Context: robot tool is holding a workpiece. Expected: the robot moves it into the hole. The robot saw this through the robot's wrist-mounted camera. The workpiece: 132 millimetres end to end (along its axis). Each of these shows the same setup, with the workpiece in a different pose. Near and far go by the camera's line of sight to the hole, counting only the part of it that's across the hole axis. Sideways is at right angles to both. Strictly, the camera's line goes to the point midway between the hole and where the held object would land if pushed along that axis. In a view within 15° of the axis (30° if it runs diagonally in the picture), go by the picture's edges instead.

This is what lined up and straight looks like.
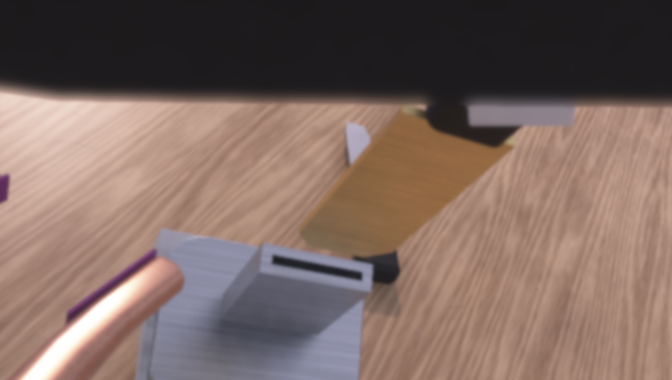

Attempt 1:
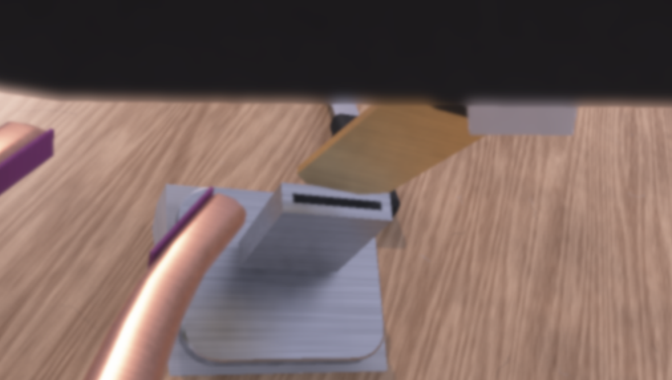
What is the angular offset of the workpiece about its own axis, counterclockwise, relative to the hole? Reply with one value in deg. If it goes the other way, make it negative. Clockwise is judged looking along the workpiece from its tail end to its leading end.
-6.1

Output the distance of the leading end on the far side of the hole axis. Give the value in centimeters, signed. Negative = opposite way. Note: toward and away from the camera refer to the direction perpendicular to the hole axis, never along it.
-0.26

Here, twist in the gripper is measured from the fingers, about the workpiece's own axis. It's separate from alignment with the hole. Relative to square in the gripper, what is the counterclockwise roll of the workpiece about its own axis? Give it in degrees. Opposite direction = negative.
2.7

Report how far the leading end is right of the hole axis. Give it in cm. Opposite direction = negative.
-0.35

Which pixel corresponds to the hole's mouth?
(338, 202)

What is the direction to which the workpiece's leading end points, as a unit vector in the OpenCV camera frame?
[-0.54, 0.15, 0.83]

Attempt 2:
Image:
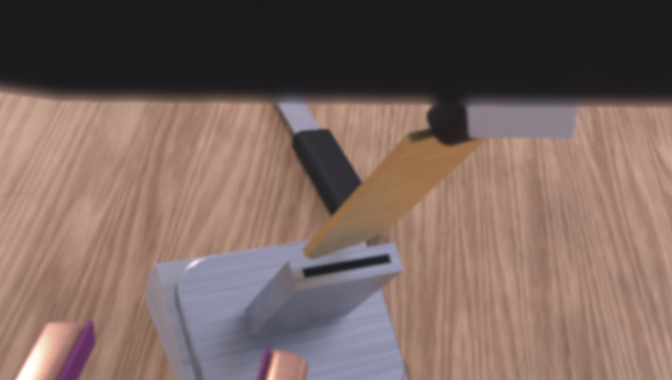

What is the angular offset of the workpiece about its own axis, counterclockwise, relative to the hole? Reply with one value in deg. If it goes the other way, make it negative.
8.6

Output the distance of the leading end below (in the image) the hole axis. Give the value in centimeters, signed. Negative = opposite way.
-0.11

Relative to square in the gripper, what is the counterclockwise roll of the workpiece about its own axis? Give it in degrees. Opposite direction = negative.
29.8

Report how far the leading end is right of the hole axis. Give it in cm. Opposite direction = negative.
-0.55

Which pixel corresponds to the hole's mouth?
(348, 265)

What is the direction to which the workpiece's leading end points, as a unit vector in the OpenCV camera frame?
[-0.52, 0.31, 0.79]

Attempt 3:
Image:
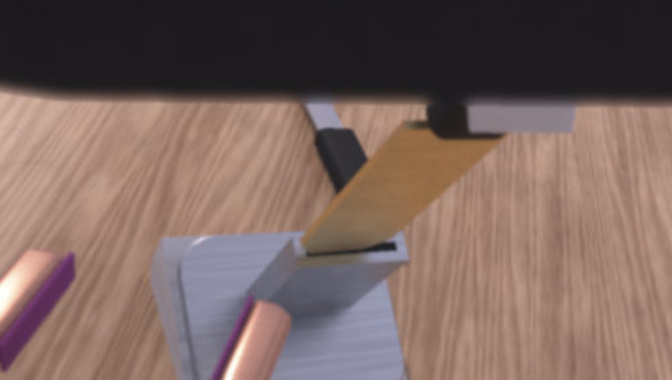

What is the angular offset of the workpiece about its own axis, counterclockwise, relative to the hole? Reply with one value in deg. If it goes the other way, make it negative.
1.7

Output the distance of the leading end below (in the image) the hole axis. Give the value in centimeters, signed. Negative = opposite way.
0.13

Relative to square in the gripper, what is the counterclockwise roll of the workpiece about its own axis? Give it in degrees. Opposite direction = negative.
17.3

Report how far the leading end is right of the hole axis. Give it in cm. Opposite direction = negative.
-0.44

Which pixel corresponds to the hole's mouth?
(352, 248)

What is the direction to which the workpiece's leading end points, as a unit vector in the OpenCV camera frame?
[-0.52, 0.31, 0.79]

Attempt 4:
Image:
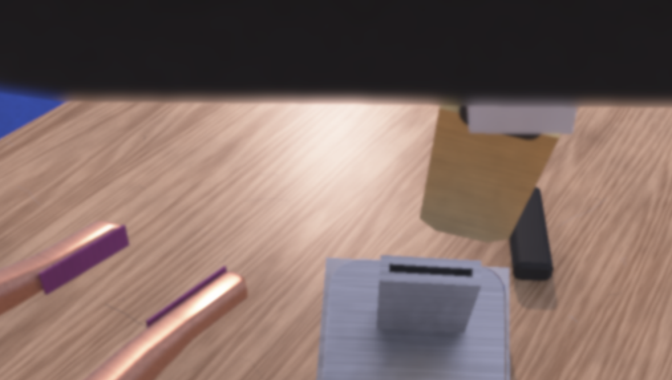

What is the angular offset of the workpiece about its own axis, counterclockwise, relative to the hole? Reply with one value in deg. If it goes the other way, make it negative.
-9.9

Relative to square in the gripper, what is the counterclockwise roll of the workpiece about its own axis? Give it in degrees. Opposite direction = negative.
-9.7

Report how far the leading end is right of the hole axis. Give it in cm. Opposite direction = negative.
0.64

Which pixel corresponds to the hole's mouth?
(431, 270)

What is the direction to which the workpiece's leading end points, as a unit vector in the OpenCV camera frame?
[-0.19, 0.27, 0.94]

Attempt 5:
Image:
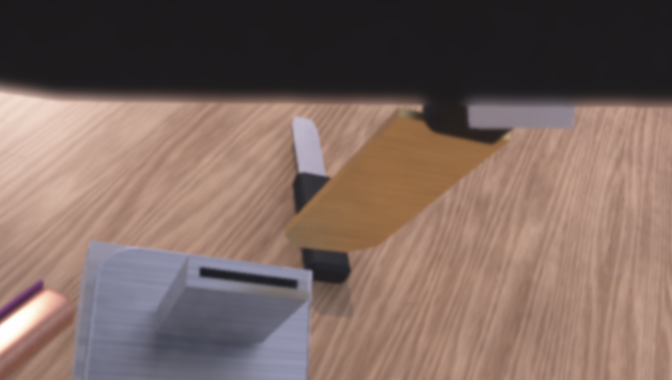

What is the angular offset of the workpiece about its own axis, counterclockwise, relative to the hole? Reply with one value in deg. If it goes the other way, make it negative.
3.5

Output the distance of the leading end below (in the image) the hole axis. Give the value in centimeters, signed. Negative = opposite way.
-0.57

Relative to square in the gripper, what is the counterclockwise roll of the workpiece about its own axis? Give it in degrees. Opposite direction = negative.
6.6

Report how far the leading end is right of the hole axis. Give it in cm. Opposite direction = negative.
1.34

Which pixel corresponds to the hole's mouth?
(250, 278)

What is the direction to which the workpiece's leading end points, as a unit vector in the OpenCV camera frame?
[-0.56, 0.30, 0.77]
